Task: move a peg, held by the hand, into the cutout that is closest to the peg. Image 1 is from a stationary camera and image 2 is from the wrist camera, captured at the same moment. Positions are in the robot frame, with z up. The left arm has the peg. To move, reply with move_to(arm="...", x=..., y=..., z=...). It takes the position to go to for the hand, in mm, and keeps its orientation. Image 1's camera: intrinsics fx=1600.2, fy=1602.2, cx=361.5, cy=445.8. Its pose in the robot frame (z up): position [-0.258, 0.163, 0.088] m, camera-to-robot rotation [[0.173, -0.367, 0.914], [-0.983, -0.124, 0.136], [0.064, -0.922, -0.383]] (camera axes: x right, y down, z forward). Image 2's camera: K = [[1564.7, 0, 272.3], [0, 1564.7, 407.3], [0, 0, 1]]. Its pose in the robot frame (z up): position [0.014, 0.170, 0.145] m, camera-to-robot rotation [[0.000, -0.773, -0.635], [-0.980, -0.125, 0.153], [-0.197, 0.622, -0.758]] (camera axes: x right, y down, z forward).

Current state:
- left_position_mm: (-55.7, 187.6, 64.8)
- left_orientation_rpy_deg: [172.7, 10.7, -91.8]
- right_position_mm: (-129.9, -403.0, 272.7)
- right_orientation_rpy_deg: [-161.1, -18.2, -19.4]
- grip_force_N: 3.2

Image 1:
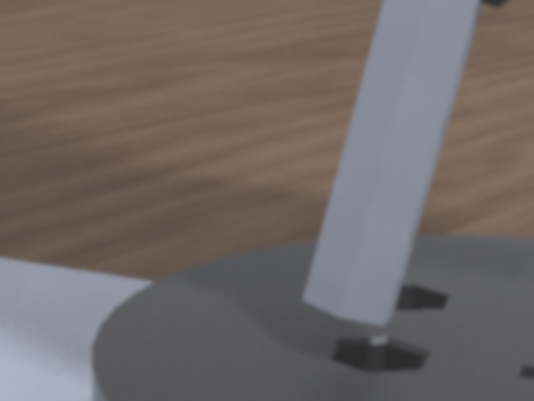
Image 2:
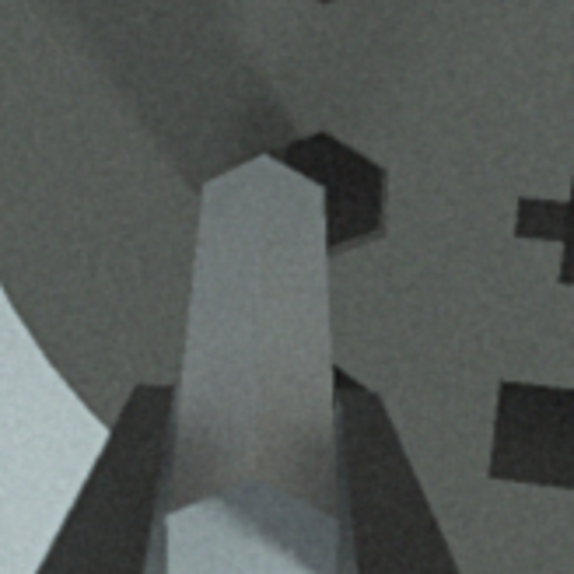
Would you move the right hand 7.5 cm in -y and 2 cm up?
move_to(arm="right", x=-129.9, y=-478.0, z=292.7)
